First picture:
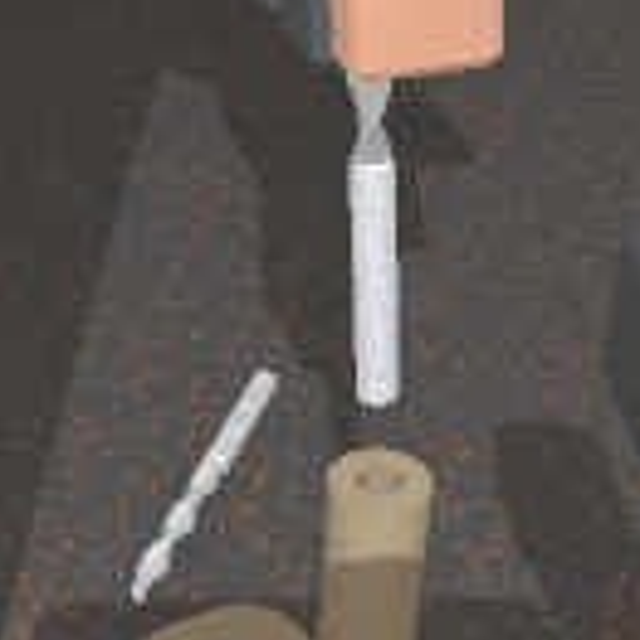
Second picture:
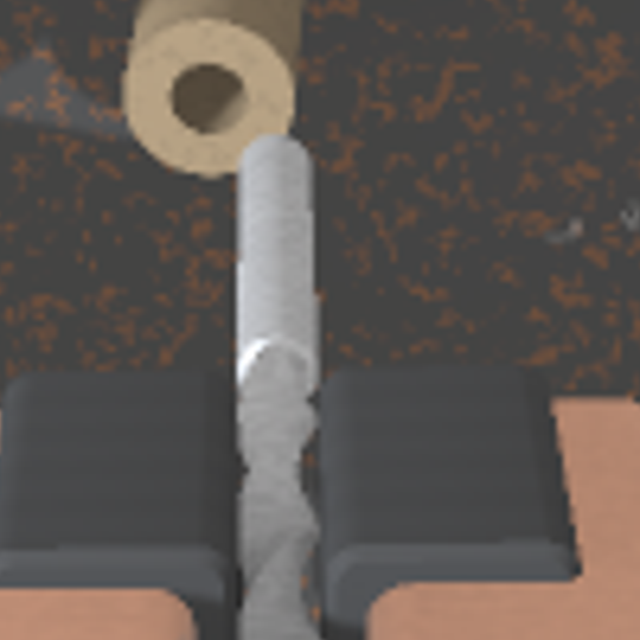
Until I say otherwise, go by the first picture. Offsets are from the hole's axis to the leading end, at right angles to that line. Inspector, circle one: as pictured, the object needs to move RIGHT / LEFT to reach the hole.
Right
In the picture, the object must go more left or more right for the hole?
More right
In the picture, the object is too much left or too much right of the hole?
Too much left
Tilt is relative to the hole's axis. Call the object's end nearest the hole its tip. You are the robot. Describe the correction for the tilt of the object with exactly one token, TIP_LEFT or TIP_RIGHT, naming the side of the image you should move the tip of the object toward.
TIP_LEFT
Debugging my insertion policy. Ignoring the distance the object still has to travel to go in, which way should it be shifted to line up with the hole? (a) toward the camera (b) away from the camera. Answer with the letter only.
a
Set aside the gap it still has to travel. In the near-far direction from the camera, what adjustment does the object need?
Move it nearer the camera.
